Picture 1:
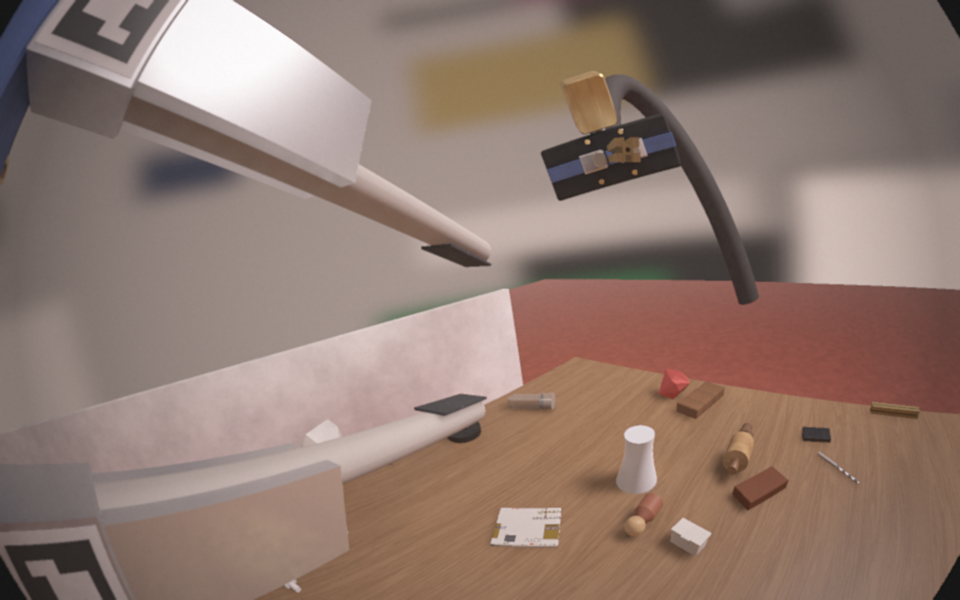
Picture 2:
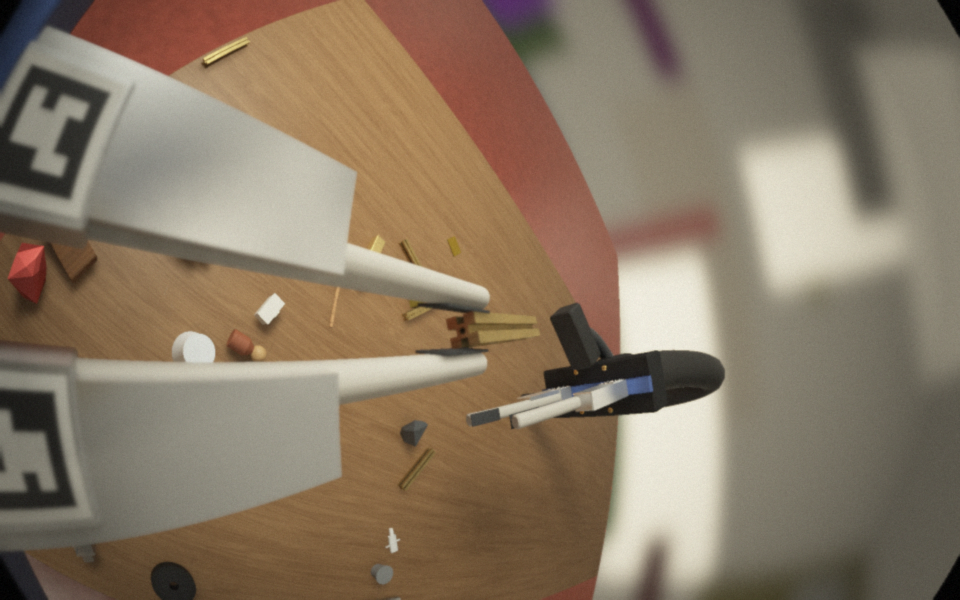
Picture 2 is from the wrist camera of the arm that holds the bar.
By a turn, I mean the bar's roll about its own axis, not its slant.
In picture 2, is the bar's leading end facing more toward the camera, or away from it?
Away
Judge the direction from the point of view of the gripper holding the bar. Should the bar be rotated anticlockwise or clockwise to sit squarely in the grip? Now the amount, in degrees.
15.5 degrees clockwise
